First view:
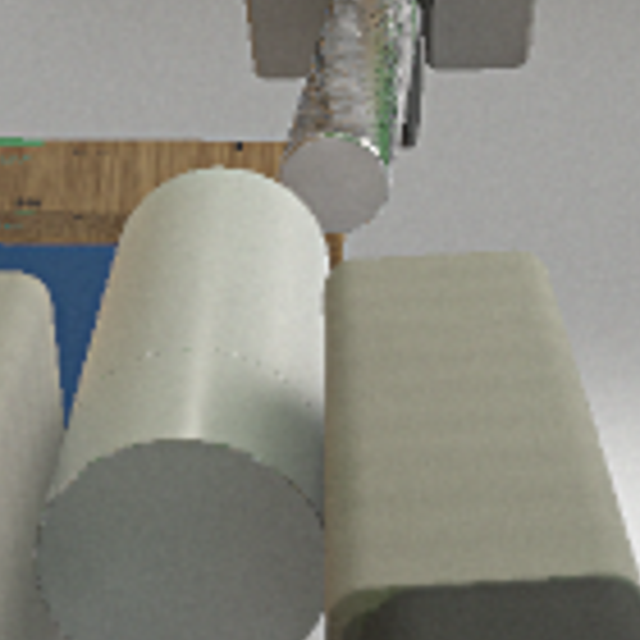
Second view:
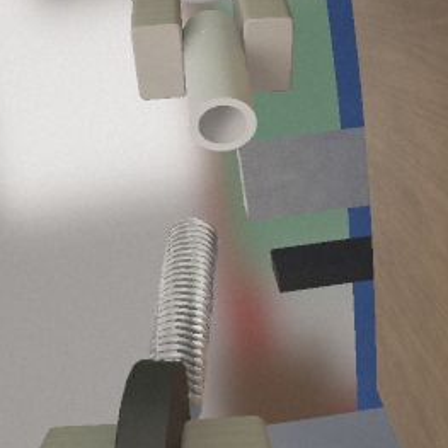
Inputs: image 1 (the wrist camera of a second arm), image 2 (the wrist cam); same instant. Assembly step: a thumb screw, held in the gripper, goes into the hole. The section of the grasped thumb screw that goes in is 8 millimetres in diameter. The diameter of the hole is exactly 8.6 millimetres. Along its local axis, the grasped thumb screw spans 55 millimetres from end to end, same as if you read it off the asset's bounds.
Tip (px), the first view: [333, 185]
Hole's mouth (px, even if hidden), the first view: [222, 268]
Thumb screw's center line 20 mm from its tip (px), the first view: [361, 73]
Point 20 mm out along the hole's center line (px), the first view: [237, 154]
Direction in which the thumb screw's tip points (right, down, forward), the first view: [-0.15, 0.37, -0.92]
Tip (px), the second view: [193, 235]
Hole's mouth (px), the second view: [222, 125]
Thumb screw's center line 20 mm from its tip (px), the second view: [180, 333]
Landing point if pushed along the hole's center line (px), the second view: [188, 142]
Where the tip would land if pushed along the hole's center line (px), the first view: [336, 320]
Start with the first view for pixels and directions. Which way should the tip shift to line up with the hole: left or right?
Left
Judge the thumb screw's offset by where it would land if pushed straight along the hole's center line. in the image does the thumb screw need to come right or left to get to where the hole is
left
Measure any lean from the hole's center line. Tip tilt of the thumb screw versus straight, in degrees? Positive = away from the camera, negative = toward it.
+7°
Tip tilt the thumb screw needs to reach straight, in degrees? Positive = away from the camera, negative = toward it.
-7°
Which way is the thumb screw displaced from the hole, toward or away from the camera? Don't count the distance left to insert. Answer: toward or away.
away
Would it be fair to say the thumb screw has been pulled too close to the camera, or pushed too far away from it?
pushed
